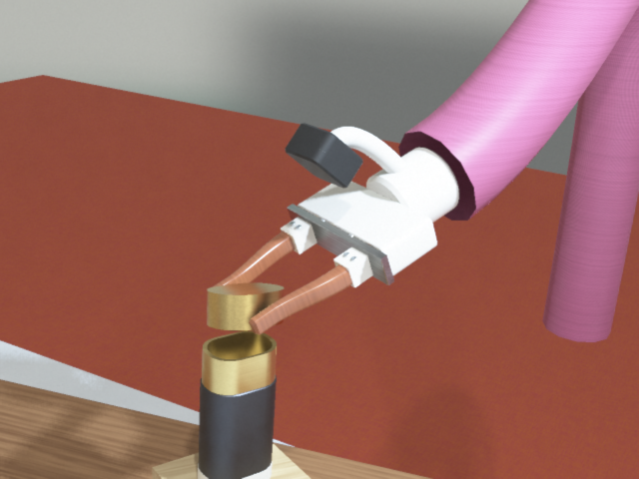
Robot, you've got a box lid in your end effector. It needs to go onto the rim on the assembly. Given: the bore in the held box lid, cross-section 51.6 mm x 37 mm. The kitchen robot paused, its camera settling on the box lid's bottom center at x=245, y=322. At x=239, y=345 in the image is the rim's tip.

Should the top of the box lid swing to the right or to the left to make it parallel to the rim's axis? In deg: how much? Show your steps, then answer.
Bottom at x=245, y=322
20 mm back along its center line: x=245, y=293
If it were straight, that would be at x=246, y=295
The difference has a component of 0.7 px to the left
At about 1.51 px/mm, that's 0.7 / 1.51 = 0.5 mm
Its top leans asin(0.5 / 20) = 1° that way, so its bottom points to the right
Final answer: 1° right

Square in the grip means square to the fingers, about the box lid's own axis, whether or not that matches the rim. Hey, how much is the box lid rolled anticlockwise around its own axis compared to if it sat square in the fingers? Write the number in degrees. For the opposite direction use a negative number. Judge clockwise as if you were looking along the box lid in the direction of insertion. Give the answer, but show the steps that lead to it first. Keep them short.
Across its bottom, its midline runs from x=224, y=318 to x=267, y=327
Square in the fingers, that would run from x=230, y=317 to x=261, y=328
So it's rolled about 15° anticlockwise
Final answer: 15

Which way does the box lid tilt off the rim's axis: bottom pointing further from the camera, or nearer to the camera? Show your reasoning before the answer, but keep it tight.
Bottom at x=245, y=322
20 mm back along its center line: x=245, y=293
If it were straight, that would be at x=246, y=295
The difference has a component of 3.2 px further from the camera
At about 0.63 px/mm, that's 3.2 / 0.63 = 5.1 mm
Its top leans asin(5.1 / 20) = 15° that way, so its bottom points nearer to the camera
Final answer: nearer

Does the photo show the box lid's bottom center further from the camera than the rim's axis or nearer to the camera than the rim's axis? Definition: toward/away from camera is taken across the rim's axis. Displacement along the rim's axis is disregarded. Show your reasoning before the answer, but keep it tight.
Bottom at x=245, y=322, rim at x=239, y=345
Gap along the axis ≈ 12.1 mm
Pushed straight on, it lands at x=244, y=339
Its miss has a component of 6.7 px further from the camera
Scale that way ≈ 0.69 px/mm
Offset = 6.7 / 0.69 = 9.7 mm
Final answer: further

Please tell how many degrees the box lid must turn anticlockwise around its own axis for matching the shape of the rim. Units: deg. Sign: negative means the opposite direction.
-16

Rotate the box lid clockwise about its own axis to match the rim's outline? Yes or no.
yes

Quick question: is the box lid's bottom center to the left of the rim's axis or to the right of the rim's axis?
right

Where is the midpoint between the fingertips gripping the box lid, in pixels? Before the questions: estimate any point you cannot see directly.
x=232, y=312

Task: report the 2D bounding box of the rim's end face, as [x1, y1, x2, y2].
[202, 330, 276, 361]

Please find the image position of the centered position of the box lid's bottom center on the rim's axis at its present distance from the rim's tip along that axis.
x=240, y=329
